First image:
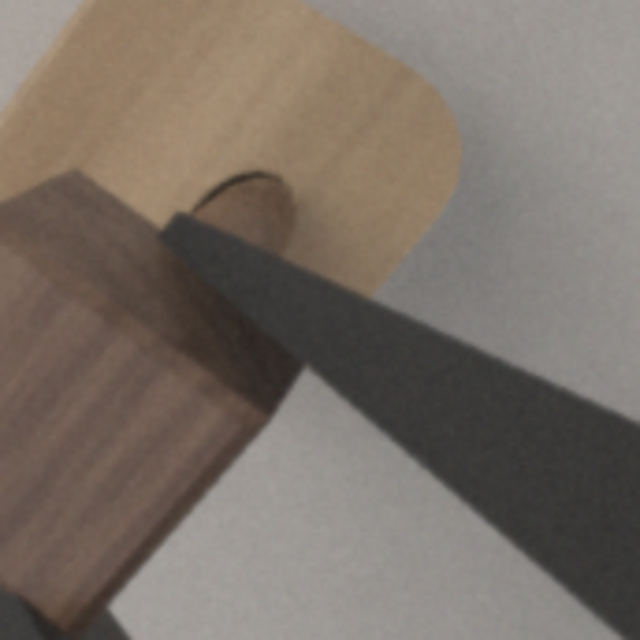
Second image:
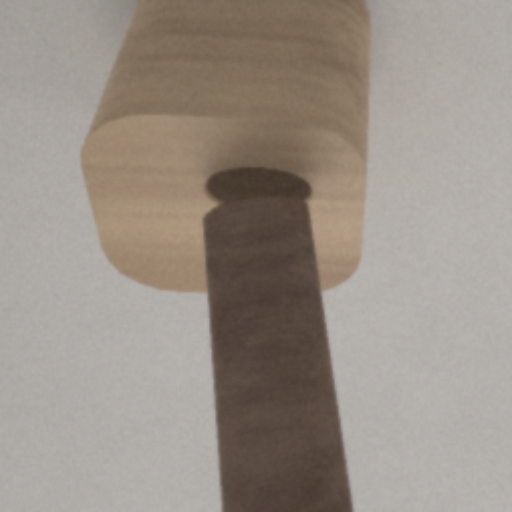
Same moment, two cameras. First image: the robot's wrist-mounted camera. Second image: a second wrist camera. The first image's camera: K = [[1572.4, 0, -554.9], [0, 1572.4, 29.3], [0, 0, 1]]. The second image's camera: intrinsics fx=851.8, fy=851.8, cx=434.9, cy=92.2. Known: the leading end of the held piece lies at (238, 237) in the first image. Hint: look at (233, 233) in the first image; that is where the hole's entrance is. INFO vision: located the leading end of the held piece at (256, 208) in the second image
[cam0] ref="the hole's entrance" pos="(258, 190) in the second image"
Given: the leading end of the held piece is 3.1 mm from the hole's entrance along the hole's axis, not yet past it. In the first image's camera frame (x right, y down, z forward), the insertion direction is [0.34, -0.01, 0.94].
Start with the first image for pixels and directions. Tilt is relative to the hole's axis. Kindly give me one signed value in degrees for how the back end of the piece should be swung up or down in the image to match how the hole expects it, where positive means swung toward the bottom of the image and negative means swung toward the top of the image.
-3°
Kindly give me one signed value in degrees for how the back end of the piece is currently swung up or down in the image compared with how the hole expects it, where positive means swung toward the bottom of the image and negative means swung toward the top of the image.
+3°
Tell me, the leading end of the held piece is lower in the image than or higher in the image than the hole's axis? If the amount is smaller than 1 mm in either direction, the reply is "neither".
neither
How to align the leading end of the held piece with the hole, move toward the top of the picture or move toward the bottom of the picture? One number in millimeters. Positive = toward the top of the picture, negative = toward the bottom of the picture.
0.0
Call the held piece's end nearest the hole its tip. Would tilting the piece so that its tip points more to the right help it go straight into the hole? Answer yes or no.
no
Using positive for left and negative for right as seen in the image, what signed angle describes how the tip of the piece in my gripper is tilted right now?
-16°
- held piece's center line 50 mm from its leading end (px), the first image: (116, 347)
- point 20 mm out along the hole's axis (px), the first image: (263, 262)
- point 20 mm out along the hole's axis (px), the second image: (239, 317)
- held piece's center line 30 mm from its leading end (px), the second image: (280, 439)
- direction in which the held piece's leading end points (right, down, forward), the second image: [-0.21, -0.80, 0.56]
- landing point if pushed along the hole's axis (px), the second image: (258, 190)
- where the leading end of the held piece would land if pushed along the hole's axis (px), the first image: (234, 233)
